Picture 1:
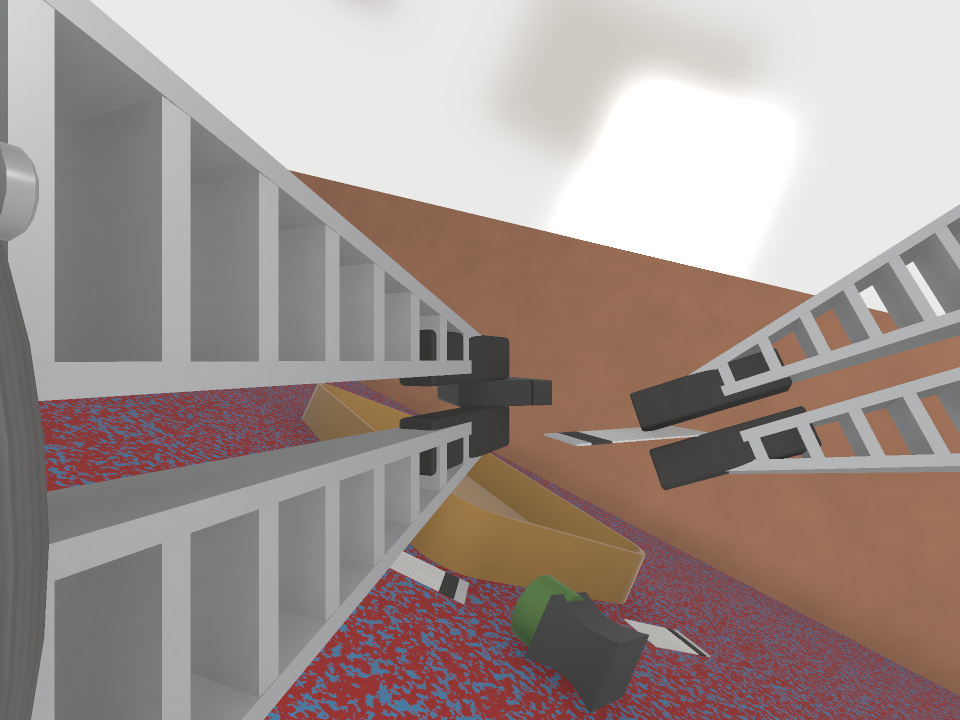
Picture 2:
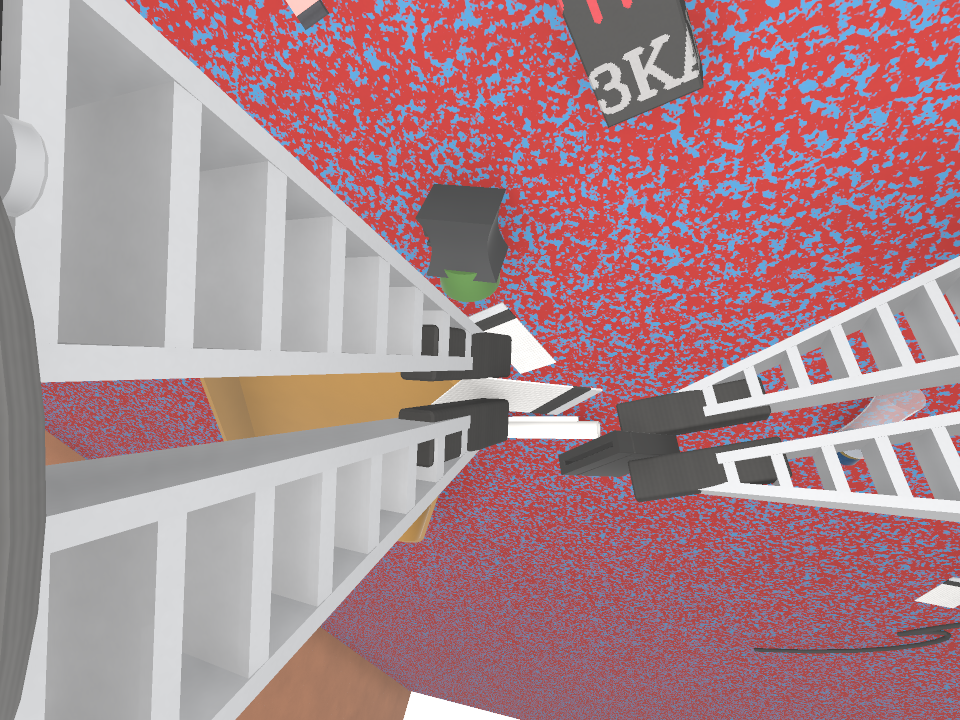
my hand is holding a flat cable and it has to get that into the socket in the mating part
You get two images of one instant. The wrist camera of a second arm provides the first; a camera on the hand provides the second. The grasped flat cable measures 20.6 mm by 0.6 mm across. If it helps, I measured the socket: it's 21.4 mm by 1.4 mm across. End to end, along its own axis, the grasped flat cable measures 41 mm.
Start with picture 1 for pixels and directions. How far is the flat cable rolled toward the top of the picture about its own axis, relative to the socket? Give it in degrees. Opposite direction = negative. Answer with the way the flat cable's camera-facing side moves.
0.4
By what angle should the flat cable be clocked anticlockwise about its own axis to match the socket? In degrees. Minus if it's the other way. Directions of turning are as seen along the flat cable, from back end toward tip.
0.4
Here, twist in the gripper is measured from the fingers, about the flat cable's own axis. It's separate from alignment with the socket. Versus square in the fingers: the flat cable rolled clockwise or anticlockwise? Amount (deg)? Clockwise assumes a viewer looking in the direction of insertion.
Anticlockwise, 25.0°
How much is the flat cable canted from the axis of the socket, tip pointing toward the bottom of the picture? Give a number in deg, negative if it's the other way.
1.5
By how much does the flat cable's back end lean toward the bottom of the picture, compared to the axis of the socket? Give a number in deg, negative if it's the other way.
-1.5
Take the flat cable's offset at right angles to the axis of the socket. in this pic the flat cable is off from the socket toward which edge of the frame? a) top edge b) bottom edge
b
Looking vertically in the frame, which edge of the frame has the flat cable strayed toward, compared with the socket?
The bottom edge
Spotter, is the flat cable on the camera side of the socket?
Yes
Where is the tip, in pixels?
(559, 439)
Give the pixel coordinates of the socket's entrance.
(532, 389)
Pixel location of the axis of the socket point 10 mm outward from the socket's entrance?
(565, 389)
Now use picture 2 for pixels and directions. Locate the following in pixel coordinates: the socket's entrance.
(586, 453)
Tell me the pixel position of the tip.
(578, 402)
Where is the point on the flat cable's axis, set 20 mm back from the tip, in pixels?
(519, 397)
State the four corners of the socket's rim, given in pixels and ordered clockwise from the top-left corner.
(564, 460), (611, 440), (612, 445), (564, 465)
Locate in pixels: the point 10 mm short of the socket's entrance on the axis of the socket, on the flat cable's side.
(559, 452)
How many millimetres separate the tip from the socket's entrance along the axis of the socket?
5 mm
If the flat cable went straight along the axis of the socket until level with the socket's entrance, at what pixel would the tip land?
(592, 404)
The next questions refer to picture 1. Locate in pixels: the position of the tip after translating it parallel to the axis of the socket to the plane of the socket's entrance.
(541, 440)
